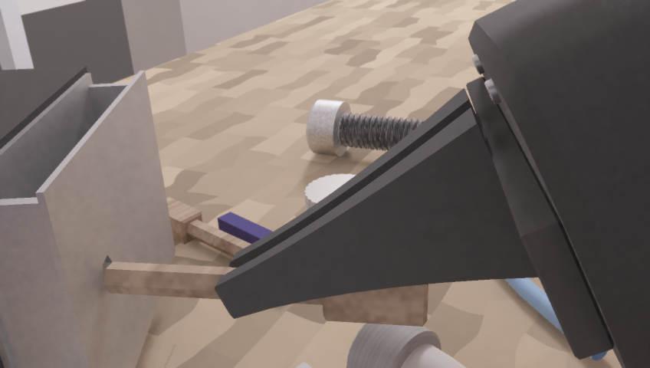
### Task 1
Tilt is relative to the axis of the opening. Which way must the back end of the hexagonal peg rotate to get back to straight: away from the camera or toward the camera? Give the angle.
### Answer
Away from the camera, 8°
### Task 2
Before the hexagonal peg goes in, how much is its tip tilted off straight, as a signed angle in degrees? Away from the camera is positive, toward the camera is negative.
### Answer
+8°
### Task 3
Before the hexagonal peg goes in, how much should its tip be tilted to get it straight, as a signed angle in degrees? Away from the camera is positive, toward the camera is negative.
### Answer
-8°
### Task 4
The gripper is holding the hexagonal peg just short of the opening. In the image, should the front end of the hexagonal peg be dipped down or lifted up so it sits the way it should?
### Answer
down
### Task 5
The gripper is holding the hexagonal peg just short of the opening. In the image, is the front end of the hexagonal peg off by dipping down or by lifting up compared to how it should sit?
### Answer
up
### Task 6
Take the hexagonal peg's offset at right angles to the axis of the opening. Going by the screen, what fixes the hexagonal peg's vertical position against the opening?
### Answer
Bring it higher
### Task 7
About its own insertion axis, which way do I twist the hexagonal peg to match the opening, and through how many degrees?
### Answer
Counterclockwise, through 6 degrees.
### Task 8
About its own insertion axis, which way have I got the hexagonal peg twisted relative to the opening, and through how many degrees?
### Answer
Clockwise, through 6 degrees.
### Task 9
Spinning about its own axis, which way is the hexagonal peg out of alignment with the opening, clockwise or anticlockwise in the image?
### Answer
It's out clockwise.
